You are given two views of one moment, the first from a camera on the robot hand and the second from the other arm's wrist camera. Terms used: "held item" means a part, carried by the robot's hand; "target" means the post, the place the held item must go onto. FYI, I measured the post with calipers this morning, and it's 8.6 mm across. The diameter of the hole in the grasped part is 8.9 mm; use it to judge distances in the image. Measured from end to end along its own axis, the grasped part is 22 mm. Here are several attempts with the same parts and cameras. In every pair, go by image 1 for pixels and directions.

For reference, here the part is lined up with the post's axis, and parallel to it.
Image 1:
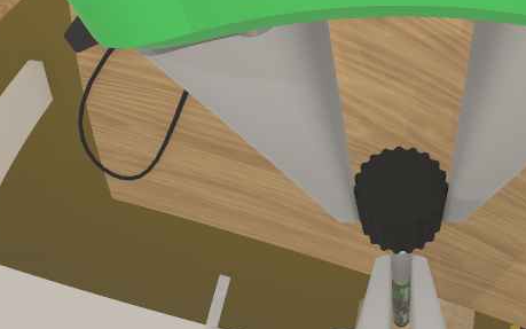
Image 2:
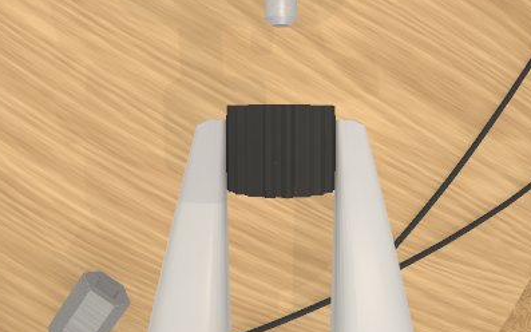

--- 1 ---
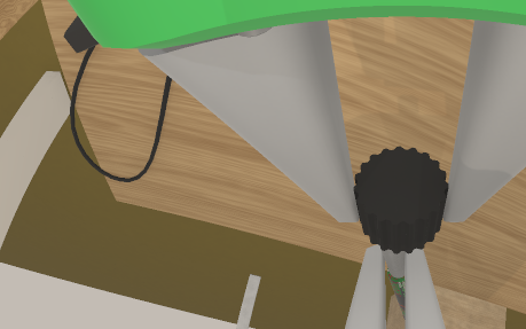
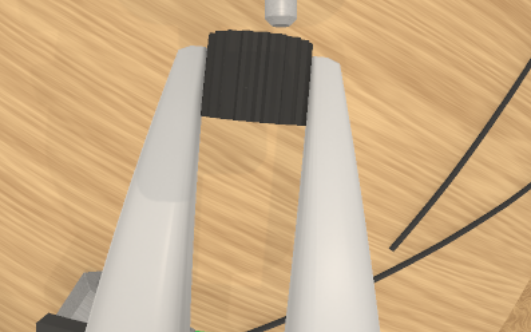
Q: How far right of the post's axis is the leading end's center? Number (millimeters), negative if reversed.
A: 5.8
